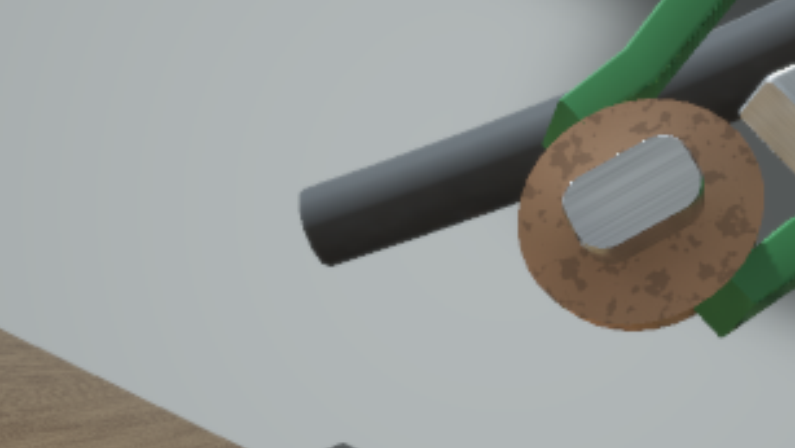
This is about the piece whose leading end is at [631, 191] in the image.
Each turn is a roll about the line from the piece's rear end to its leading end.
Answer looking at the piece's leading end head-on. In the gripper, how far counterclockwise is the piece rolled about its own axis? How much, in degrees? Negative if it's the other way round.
-13.4

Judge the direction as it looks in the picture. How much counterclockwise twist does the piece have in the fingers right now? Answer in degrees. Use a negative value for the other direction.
-13.4

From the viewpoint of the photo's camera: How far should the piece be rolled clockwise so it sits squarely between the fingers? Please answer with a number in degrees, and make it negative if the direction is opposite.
-13.4

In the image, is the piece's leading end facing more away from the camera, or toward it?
toward

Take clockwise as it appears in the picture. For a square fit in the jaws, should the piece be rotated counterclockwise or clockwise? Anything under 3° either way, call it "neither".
counterclockwise
